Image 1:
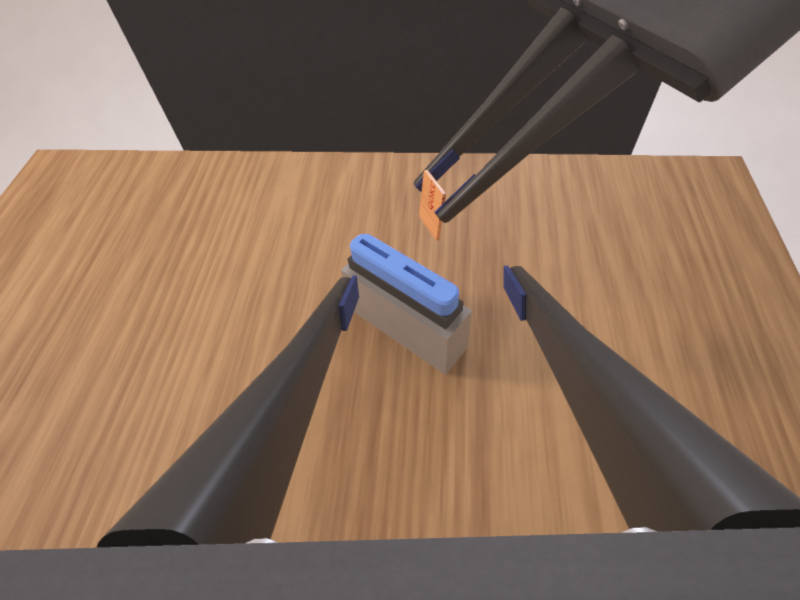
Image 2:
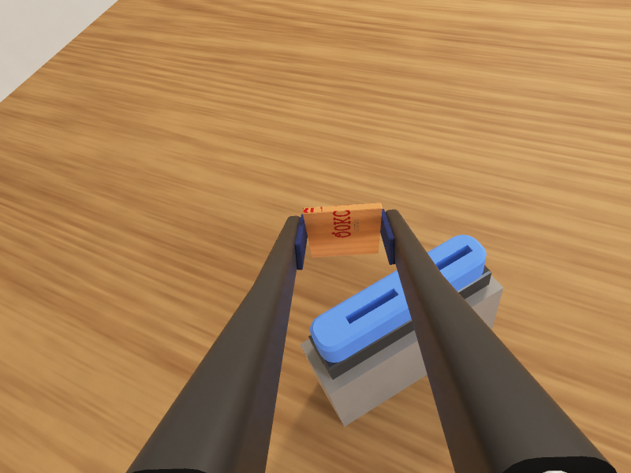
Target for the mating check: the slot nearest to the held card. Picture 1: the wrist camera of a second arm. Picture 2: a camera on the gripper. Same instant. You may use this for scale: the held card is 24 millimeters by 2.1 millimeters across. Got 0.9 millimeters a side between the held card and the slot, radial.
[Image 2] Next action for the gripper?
Swing the held card's upper end 4° to the left and 9° away from the viewer, pivoting on its bottom. Roll it 28° anticlockwise, as seen from its upper end. Shift the held card 6.4 mm to the right and 3.9 mm away from the viewer. Then guide it straight in.
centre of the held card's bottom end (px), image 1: (428, 228)
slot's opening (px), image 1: (419, 275)
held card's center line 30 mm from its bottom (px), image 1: (434, 184)
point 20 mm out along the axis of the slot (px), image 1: (418, 256)
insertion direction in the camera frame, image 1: [0.05, 0.57, 0.82]
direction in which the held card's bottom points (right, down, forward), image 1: [-0.06, 0.68, 0.73]
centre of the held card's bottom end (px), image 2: (344, 253)
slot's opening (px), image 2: (371, 305)
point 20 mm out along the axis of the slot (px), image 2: (367, 283)
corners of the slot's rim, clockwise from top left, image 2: (345, 316), (393, 288), (398, 294), (349, 323)
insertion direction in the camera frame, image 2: [0.18, 0.57, 0.80]
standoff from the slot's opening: 50.6 mm
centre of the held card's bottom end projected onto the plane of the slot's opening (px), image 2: (359, 316)
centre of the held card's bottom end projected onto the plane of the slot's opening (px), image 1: (429, 279)

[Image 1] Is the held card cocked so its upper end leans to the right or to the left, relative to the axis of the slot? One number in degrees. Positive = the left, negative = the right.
-6

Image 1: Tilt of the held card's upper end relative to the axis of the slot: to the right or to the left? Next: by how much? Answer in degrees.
right, 6°

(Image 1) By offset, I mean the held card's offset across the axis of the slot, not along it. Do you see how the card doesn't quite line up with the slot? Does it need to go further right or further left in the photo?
It needs to go further left.

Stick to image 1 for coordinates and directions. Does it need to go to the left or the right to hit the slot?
left
